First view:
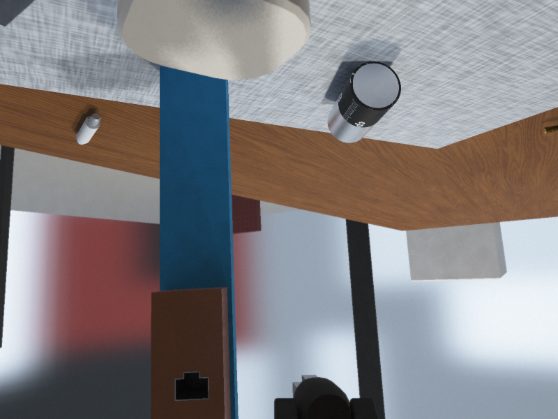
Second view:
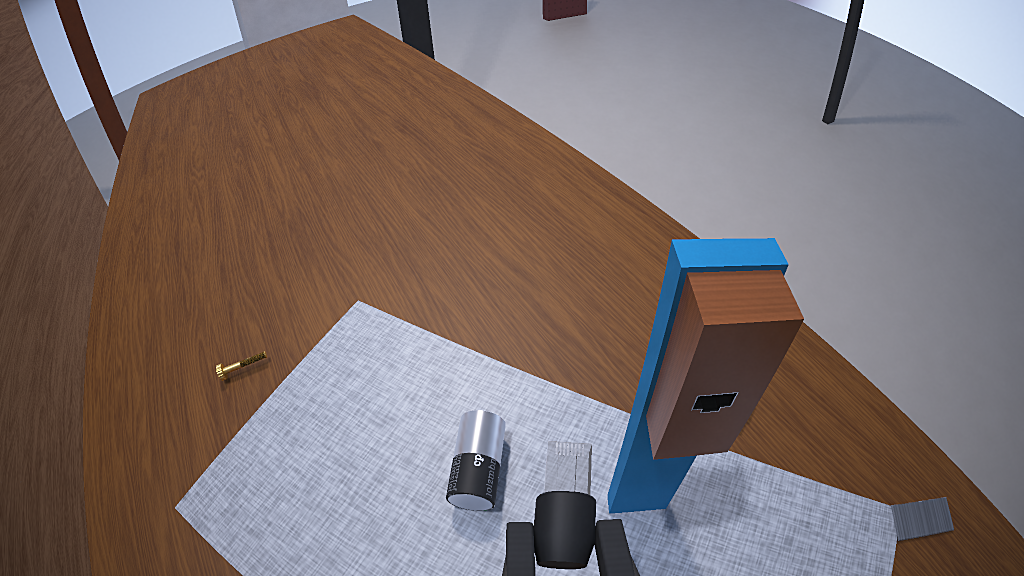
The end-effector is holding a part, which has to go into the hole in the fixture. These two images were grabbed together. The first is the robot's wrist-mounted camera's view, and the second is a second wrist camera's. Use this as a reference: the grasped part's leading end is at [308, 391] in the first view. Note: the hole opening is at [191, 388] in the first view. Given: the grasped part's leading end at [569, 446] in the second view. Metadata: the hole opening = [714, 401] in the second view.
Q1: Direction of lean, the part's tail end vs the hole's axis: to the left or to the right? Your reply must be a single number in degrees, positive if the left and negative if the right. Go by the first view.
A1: -4
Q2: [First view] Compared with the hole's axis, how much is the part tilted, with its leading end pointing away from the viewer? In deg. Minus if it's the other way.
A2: +6
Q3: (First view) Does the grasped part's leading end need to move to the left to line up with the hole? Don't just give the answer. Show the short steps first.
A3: Leading end at [308, 391], hole at [191, 388]
Gap along the axis ≈ 11.3 mm
Pushed straight in, it lands at [306, 382]
Its miss has a component of 109.8 px to the right
Scale that way ≈ 2.63 px/mm
Offset = 109.8 / 2.63 = 41.7 mm
So: Yes
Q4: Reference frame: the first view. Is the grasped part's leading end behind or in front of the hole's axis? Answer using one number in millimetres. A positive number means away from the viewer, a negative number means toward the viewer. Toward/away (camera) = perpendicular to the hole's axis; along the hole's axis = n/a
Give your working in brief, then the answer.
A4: The first view: leading end at [308, 391], hole at [191, 388]
The second view: leading end at [569, 446], hole at [714, 401]
Let g be the gap along the axis, d the offset away from the first view's camera, and s the offset to the right in the first view
s ≈ 41.8 mm
In the first view it looks -22.7 mm out along the axis: 0.33 g + 0.88 d - 0.35 s = -22.7
In the second view it looks 1.7 mm out along the axis: 0.88 g - 0.37 d - 0.31 s = 1.7
Solving: g = 11.1 mm, d = -13.3 mm
So: -13.3
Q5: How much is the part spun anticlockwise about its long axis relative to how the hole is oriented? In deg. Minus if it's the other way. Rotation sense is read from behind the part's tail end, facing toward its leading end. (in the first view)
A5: -3
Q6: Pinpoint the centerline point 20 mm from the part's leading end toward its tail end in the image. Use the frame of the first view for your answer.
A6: [320, 405]
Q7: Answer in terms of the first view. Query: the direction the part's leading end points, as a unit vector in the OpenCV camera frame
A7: [-0.10, 0.24, 0.97]
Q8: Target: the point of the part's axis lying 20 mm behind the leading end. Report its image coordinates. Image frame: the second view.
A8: [565, 517]
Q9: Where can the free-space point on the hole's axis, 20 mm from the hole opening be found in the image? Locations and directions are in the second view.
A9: [729, 462]
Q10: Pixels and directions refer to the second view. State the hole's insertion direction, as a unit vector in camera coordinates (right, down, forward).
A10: [0.00, -0.71, 0.70]
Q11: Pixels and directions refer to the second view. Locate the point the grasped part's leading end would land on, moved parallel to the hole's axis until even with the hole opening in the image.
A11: [566, 411]
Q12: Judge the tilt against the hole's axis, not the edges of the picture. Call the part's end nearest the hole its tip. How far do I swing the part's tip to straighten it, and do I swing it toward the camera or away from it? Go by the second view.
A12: 3°, away from the camera
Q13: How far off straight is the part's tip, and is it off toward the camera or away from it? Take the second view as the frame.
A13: 3°, toward the camera
